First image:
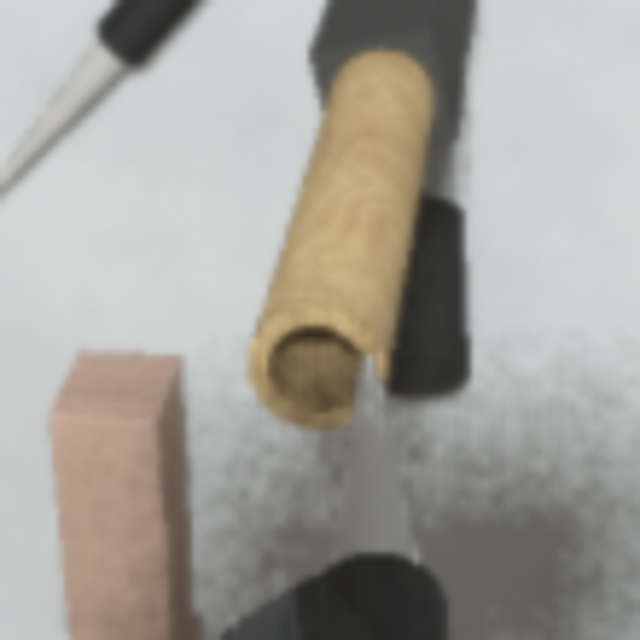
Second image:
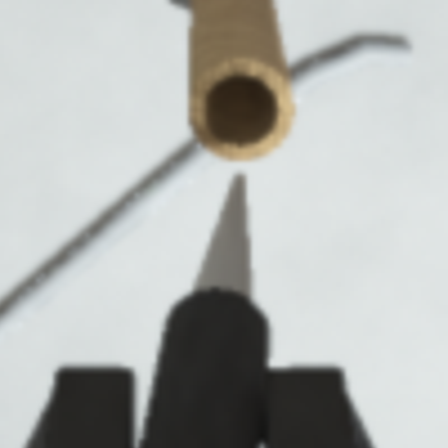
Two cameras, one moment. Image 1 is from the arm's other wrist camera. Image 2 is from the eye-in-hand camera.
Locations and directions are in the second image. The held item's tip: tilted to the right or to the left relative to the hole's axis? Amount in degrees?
5 degrees right
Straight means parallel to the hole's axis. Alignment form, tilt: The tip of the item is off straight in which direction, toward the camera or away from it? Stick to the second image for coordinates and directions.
The tip is off straight by 4° toward the camera.
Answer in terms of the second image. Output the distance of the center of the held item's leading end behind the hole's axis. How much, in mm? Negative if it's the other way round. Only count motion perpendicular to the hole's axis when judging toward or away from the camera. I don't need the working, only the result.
6.9
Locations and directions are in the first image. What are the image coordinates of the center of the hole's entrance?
(316, 369)
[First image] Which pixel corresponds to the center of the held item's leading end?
(368, 363)
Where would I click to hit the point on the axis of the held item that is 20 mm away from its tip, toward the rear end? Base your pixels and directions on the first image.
(372, 473)
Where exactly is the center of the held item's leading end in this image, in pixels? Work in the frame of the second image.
(239, 177)
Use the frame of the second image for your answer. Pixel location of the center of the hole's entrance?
(241, 110)
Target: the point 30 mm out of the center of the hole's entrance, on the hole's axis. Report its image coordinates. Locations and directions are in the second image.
(247, 191)
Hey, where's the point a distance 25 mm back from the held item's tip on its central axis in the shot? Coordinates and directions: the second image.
(226, 267)
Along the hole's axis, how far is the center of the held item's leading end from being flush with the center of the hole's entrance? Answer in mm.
5.8 mm
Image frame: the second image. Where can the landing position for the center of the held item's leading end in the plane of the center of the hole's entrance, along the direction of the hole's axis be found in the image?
(238, 162)
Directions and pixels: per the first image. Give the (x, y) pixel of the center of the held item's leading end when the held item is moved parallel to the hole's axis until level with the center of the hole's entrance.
(374, 335)
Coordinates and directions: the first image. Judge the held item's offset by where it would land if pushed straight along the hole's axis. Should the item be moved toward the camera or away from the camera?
away from the camera
